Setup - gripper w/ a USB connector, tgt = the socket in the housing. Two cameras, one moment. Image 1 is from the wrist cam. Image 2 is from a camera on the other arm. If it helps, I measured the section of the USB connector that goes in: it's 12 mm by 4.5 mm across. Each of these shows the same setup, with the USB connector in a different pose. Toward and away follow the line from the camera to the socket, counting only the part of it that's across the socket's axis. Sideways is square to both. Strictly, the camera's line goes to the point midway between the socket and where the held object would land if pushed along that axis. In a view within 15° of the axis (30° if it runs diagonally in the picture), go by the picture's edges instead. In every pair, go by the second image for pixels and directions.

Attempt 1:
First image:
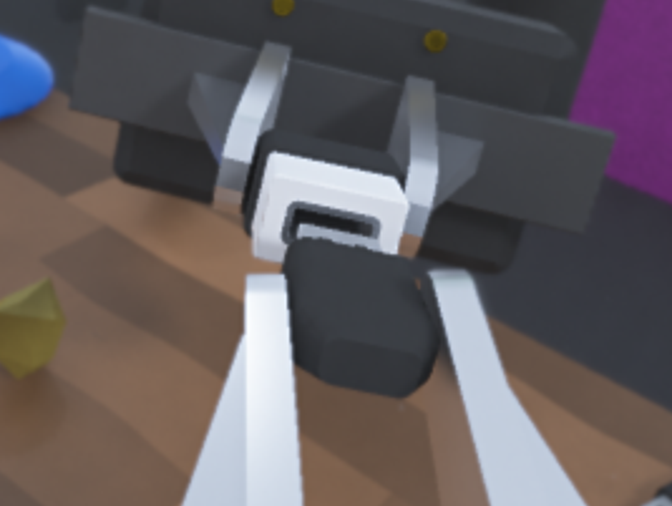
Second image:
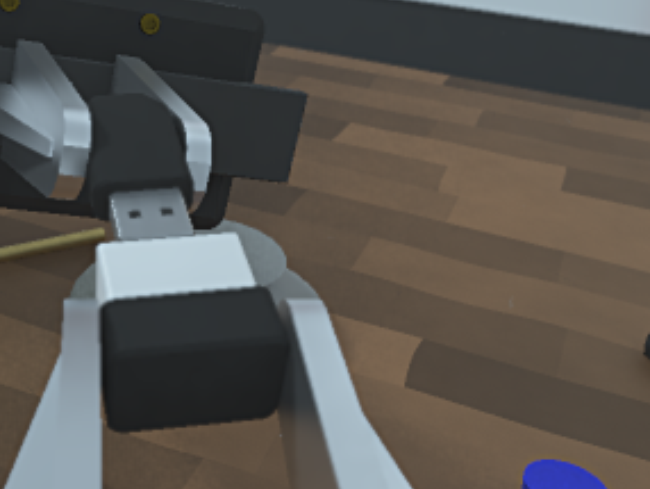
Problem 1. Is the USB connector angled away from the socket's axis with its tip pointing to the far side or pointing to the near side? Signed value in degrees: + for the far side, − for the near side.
0
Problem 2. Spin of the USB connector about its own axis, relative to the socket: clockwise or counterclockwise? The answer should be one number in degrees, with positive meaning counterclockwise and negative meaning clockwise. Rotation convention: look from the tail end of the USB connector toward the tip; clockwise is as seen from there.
0
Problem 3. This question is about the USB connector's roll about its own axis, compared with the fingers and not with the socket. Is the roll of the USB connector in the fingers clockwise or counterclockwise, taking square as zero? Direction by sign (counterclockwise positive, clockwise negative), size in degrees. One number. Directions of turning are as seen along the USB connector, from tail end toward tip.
-14
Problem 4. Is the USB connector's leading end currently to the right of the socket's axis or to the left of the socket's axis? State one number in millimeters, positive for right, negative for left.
-0.3
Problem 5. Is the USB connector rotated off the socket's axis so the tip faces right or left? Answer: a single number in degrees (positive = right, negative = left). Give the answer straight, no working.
0
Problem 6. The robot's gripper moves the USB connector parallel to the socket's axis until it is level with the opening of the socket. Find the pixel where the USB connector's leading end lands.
[163, 271]
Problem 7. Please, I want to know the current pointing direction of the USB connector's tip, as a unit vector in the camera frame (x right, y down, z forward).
[0.13, 0.65, -0.75]

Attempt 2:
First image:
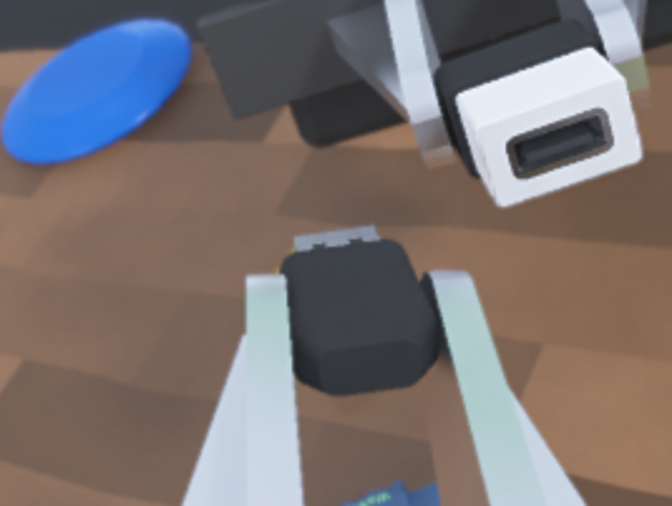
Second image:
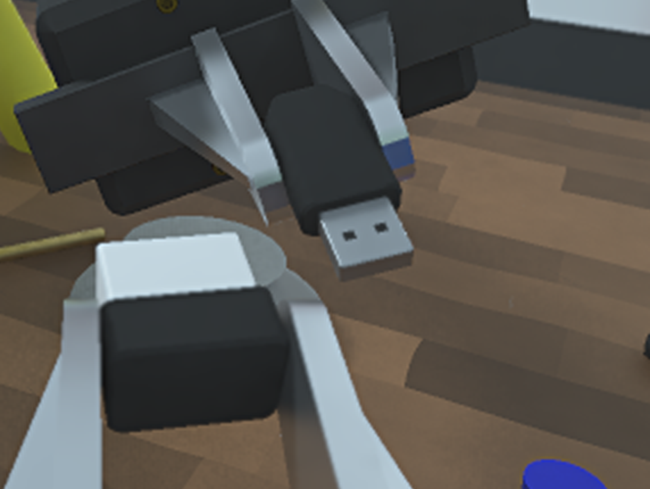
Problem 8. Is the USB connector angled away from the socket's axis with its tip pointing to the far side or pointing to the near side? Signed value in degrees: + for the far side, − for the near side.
+8
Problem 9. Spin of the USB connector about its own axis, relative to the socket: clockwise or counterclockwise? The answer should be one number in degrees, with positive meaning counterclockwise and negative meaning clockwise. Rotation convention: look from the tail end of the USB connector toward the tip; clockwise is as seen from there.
-12
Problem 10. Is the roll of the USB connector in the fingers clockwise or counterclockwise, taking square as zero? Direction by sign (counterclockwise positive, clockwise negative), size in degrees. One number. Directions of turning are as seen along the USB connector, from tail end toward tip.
+7
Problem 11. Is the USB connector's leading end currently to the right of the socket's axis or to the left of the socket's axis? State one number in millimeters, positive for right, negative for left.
+30.8
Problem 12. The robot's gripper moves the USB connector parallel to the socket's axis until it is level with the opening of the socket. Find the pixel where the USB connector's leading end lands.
[377, 268]
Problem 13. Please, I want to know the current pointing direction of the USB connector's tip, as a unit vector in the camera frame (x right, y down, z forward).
[0.16, 0.75, -0.65]

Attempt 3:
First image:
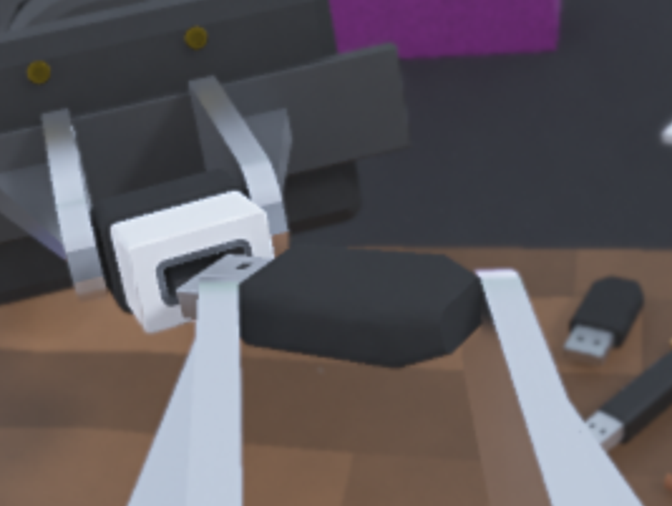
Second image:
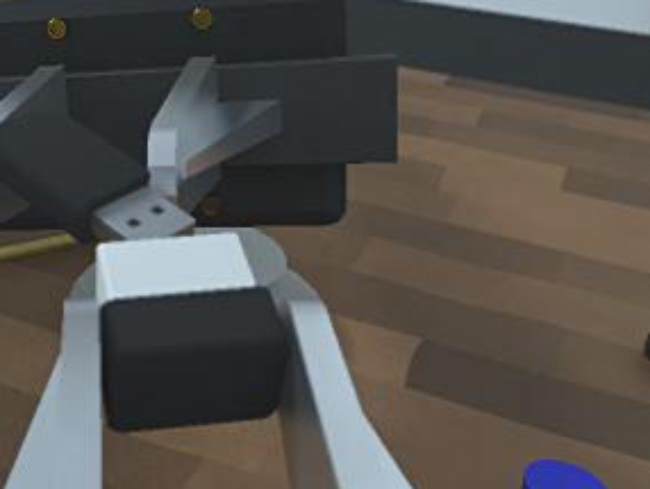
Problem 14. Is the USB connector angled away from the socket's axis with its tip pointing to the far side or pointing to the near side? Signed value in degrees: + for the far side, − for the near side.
+10
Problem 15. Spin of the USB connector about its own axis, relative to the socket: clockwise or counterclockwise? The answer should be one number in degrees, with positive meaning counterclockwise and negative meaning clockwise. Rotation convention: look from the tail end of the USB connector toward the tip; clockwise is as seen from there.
+2
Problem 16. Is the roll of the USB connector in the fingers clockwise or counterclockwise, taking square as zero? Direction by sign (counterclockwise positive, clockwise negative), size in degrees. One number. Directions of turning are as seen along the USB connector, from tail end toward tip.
+18
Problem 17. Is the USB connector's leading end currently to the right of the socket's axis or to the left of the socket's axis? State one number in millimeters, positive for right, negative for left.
+1.7
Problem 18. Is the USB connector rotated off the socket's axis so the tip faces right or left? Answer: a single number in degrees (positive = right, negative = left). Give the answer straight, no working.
+32
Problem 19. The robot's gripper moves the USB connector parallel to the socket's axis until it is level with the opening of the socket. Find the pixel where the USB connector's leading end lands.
[176, 268]
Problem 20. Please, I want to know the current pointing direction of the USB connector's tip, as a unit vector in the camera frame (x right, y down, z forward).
[0.65, 0.50, -0.57]
